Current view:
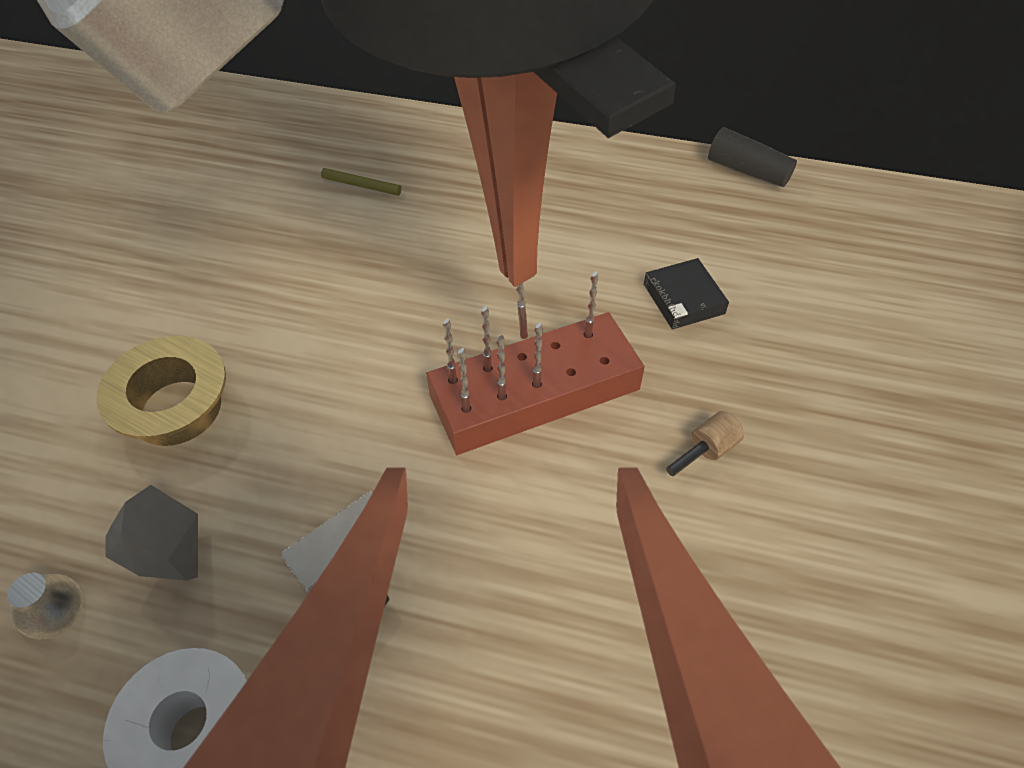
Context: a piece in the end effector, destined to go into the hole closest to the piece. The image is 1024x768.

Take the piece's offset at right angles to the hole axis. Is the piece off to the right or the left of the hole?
It's off to the right.
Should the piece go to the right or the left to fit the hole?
It should go to the left.
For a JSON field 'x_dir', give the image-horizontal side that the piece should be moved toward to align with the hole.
left
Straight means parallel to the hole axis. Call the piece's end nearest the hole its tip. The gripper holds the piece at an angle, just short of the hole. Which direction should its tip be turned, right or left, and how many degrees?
Left, 3 degrees
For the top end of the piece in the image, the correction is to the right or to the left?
right
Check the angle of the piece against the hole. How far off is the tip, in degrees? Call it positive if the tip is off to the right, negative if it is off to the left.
+3°
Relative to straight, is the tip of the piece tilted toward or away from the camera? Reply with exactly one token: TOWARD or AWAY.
AWAY
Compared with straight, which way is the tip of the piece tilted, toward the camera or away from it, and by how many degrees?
Away from the camera, 5°
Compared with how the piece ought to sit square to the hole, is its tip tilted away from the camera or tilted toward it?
Away from the camera
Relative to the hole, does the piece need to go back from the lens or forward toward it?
Forward toward the lens, 1.9 mm.
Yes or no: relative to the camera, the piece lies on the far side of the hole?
Yes
